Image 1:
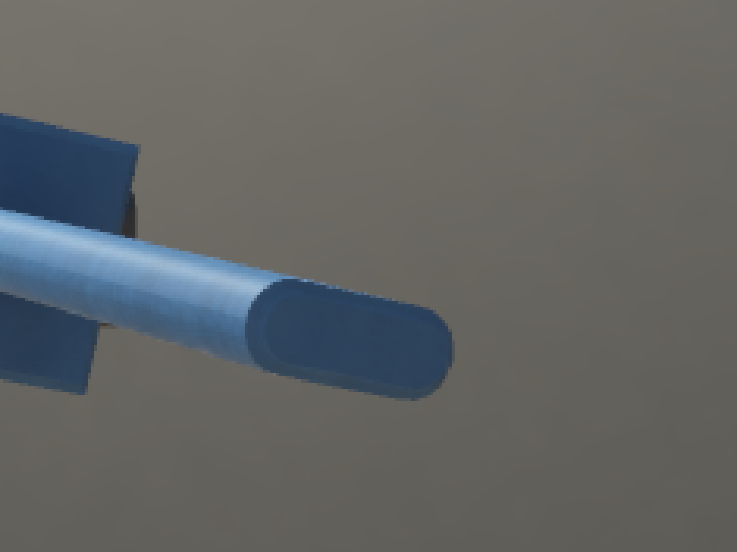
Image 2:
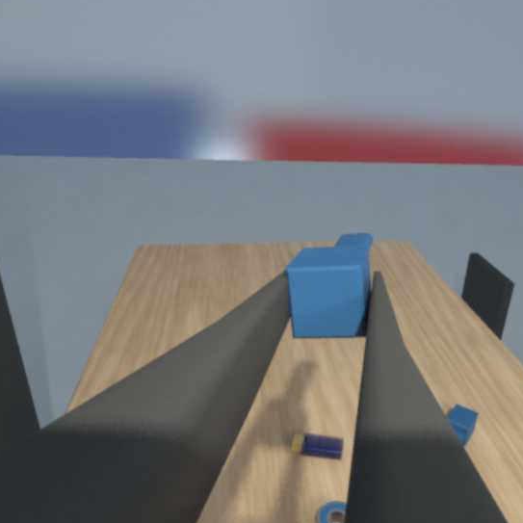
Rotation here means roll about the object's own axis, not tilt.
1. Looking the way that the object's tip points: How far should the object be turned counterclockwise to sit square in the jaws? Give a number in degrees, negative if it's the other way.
-9

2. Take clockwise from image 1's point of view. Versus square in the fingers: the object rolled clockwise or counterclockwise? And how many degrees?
9° clockwise
